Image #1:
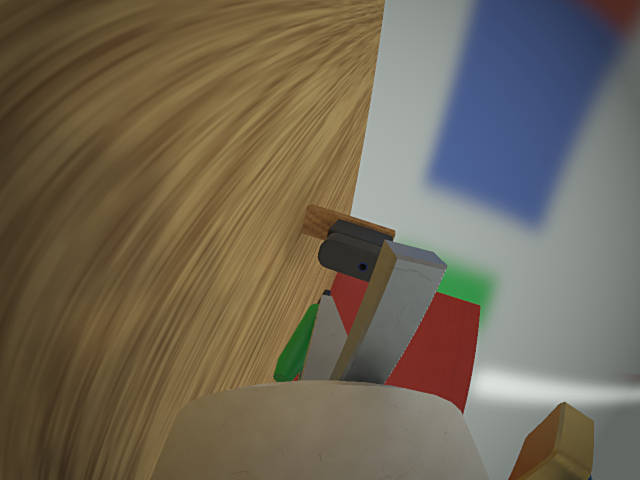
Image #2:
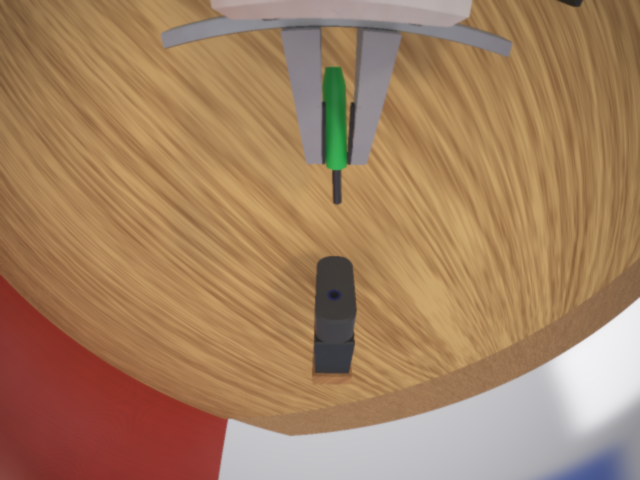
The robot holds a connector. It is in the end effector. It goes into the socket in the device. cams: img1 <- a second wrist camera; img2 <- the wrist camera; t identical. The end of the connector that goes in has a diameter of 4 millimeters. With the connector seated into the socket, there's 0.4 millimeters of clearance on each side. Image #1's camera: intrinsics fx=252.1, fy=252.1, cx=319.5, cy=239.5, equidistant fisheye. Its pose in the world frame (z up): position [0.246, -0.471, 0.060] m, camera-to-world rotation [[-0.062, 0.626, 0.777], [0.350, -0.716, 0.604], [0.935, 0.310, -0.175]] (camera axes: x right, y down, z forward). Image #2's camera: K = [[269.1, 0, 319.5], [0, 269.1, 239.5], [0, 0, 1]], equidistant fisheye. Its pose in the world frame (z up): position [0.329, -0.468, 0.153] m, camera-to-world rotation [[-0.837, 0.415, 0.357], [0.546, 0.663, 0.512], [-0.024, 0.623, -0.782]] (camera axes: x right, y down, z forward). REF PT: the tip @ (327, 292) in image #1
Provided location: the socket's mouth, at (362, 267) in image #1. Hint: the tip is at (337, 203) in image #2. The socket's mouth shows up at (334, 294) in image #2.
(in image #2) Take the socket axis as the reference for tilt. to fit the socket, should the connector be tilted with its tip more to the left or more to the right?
left

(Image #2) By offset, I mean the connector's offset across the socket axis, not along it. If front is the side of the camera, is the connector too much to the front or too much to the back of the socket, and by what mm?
Too much to the back, 13.2 mm.
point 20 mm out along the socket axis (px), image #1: (359, 279)
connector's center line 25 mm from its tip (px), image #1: (312, 321)
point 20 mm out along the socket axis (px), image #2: (335, 267)
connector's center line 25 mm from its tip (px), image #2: (336, 149)
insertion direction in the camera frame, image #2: [0.00, 0.78, 0.62]
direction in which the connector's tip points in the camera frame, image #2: [0.05, 0.78, 0.62]
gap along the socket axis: 46.8 mm
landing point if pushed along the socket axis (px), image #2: (334, 276)
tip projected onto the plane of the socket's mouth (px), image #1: (343, 260)
